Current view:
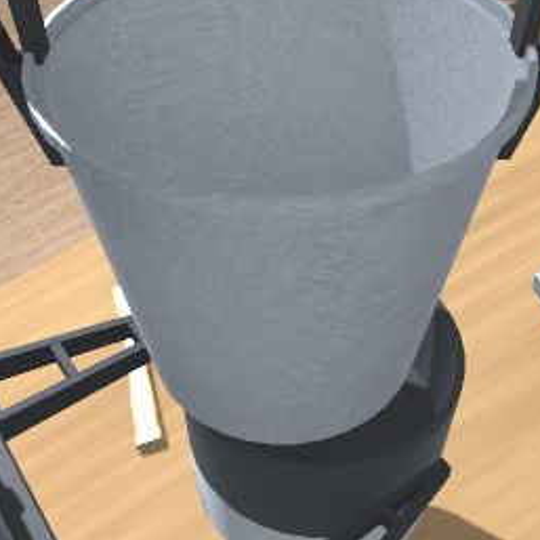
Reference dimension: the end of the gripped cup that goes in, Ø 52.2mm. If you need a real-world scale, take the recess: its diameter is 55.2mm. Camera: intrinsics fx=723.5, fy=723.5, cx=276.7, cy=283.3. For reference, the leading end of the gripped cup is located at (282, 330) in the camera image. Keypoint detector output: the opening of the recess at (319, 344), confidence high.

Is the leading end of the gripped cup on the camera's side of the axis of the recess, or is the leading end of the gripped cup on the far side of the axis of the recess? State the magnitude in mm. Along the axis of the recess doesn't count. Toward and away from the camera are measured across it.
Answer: Camera's side, 0.6 mm
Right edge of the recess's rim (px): (454, 349)
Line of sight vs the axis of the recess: 39 deg
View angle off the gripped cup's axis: 40 deg
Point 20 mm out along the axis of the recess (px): (323, 276)
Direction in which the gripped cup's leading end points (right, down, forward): [0.01, 0.69, 0.73]
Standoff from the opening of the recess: 5.0 mm
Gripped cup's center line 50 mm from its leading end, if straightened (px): (283, 116)
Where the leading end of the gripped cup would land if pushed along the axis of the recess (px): (282, 345)
